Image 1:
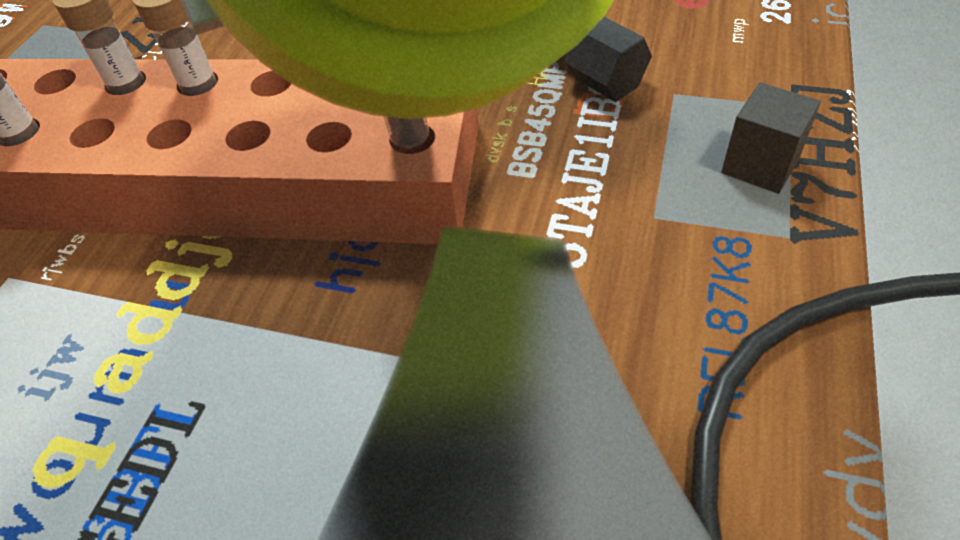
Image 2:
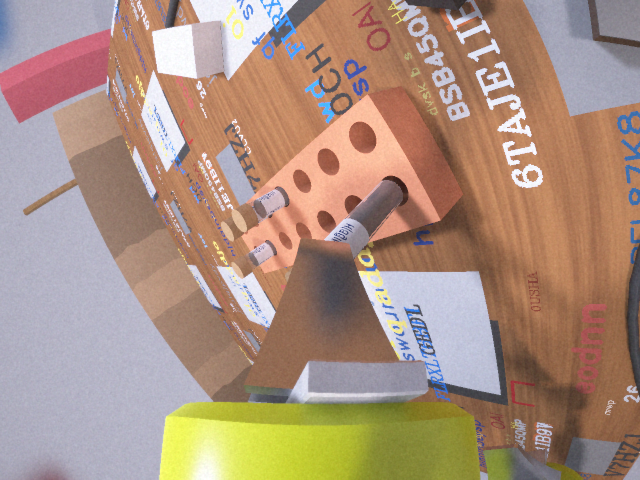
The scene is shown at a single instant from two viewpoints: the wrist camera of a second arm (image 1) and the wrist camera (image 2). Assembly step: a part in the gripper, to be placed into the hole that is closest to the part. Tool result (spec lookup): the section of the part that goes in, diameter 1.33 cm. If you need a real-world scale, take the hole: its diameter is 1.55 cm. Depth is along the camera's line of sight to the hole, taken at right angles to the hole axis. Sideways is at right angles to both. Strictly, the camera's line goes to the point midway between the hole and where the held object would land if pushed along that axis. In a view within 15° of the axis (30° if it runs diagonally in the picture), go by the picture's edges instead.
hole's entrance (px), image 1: (412, 138)
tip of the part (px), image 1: (409, 134)
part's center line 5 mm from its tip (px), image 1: (407, 124)
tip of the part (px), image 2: (391, 191)
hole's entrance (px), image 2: (394, 191)
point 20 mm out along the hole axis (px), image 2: (369, 209)
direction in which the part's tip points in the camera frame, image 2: [0.60, -0.61, 0.52]
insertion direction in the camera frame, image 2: [0.67, -0.49, 0.55]
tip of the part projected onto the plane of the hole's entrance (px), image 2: (392, 190)
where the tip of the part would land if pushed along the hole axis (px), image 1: (410, 137)
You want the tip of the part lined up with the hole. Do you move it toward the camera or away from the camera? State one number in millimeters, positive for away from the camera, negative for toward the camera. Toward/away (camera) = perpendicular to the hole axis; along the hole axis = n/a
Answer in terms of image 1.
-0.8
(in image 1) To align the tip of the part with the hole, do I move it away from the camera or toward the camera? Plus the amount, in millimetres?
0.8 mm toward
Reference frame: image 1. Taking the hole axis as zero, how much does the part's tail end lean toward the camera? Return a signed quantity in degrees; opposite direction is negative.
7.7
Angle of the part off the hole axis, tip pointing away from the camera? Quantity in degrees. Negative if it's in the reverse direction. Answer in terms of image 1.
7.7
